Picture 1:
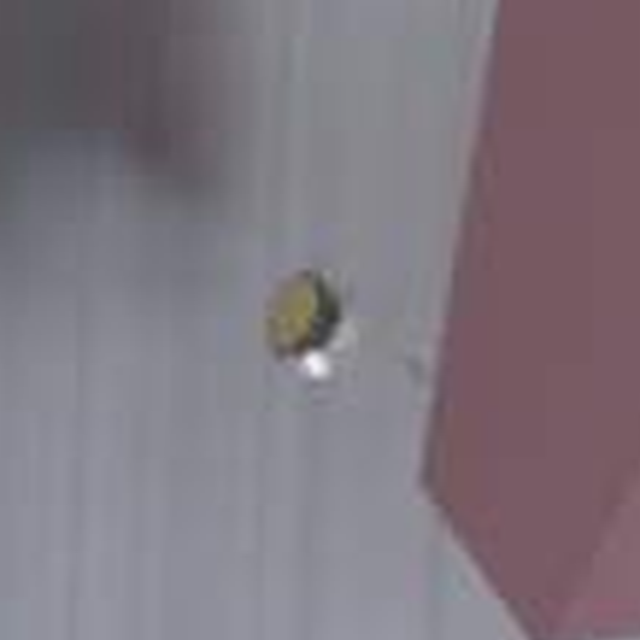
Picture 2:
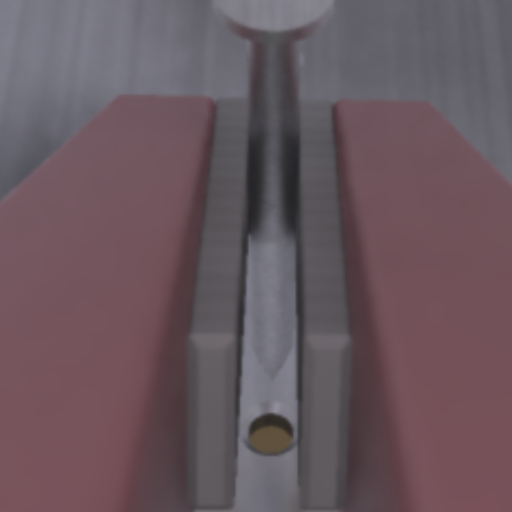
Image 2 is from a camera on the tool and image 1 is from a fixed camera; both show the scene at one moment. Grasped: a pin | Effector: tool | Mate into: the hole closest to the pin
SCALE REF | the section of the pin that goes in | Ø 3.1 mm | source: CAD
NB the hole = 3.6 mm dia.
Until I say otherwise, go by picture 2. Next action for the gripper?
It's lined up and straight, so guide it straight in.
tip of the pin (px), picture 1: [402, 358]
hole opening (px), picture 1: [314, 321]
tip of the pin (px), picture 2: [272, 378]
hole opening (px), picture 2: [270, 428]
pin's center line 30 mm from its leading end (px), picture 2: [273, 102]
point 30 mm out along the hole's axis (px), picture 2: [274, 180]
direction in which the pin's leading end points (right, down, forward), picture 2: [-0.05, 0.66, 0.75]
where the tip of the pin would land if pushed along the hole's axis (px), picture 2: [271, 428]
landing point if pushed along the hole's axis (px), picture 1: [313, 321]
